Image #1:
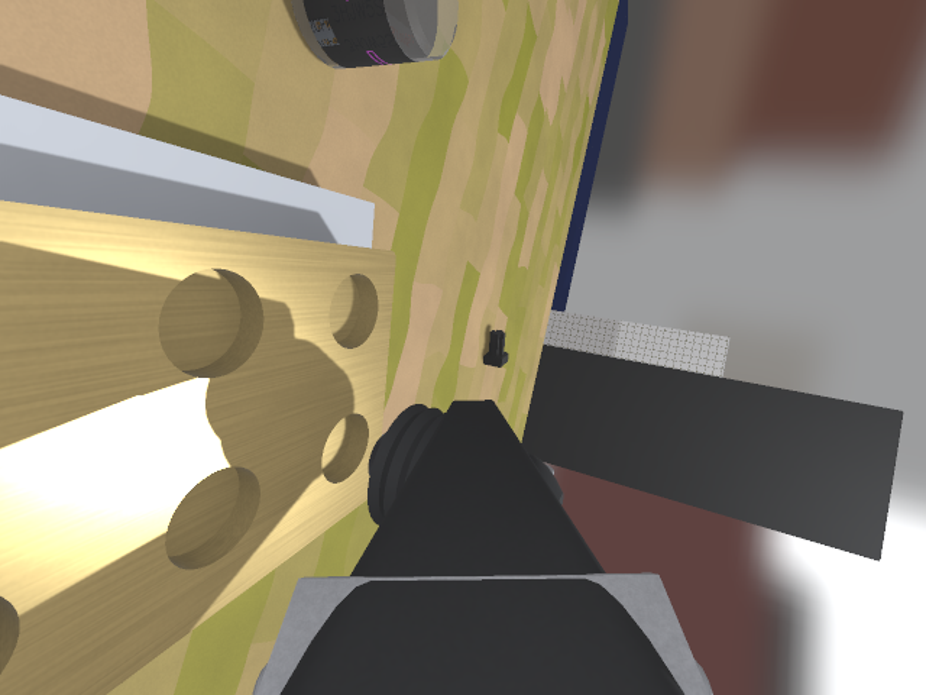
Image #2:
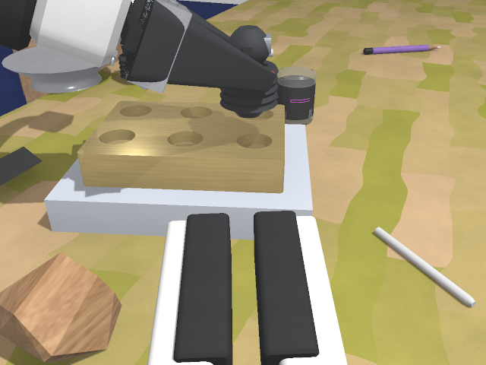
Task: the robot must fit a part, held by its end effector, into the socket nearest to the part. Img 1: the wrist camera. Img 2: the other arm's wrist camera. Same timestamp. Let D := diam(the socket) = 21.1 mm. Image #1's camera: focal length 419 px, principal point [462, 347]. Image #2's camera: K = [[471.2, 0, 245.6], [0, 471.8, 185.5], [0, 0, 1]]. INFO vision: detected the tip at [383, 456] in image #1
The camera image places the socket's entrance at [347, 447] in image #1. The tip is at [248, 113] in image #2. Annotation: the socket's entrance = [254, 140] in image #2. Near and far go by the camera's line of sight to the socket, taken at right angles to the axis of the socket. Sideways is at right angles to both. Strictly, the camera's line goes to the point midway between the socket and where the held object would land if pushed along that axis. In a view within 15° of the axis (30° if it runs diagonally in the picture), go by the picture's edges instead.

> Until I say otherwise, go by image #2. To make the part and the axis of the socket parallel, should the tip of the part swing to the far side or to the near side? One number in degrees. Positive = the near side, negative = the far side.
0
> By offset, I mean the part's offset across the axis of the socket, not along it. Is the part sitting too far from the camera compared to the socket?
Yes
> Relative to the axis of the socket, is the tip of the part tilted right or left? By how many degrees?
0°
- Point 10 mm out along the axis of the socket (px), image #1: [374, 457]
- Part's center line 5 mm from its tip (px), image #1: [398, 461]
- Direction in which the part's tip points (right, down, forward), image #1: [-0.90, -0.18, 0.39]
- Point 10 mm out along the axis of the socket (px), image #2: [254, 124]
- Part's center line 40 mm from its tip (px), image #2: [248, 43]
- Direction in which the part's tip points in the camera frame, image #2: [0.00, 0.86, 0.51]
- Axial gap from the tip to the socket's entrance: 15.4 mm
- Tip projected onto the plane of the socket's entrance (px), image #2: [248, 137]
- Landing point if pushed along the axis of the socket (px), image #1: [339, 440]
